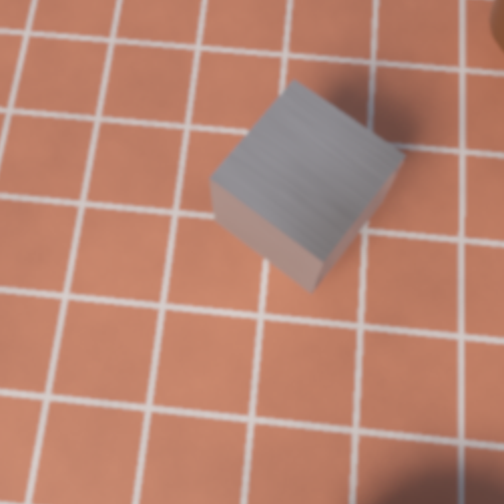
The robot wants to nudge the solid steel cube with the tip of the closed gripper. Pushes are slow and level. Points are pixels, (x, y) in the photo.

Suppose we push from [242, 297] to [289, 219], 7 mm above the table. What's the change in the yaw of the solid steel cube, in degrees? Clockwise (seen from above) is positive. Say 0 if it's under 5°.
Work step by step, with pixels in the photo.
In the photo, it goes mostly up.
The center of mass is at [303, 190]. Projected to the push's height, it's at [299, 205].
The push's line passes through the center of mass.
Pushing up, through the center of mass, slides it with almost no turn.
Answer: 0
